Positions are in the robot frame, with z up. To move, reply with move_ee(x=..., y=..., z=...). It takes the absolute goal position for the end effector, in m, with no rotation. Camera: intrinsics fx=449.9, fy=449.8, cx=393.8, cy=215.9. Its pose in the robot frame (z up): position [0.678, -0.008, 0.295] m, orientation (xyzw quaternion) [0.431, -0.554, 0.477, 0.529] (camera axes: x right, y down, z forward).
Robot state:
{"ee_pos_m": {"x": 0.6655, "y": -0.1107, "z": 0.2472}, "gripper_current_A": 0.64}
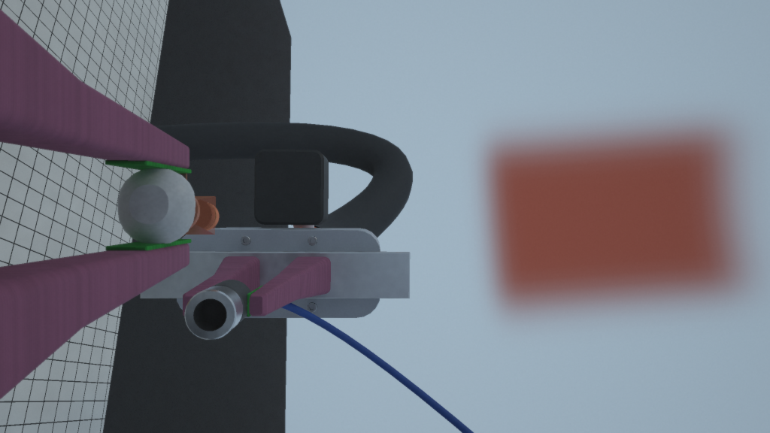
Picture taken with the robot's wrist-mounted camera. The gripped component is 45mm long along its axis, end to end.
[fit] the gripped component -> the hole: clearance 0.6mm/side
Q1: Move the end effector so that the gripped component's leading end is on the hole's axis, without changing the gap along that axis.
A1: move_ee(x=0.6369, y=-0.1056, z=0.2460)
